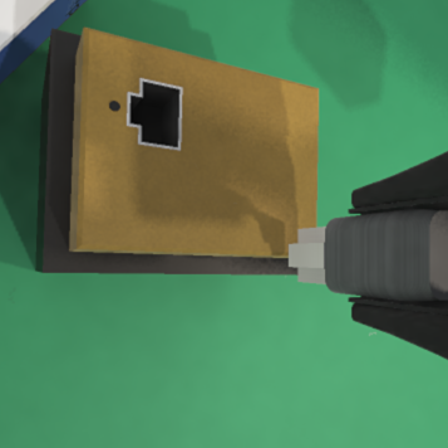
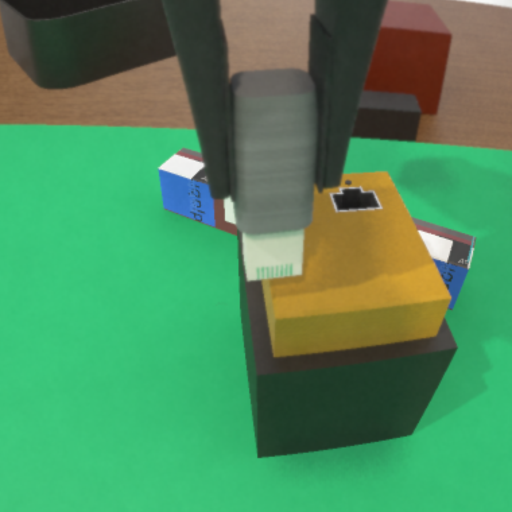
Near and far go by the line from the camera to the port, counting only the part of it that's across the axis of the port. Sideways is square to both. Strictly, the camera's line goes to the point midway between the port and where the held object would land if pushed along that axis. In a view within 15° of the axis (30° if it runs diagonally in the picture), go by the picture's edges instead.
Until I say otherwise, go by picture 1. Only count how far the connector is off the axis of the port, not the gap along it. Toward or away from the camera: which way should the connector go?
Toward the camera
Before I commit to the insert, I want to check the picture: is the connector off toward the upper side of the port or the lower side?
It's off toward the lower side in the picture.
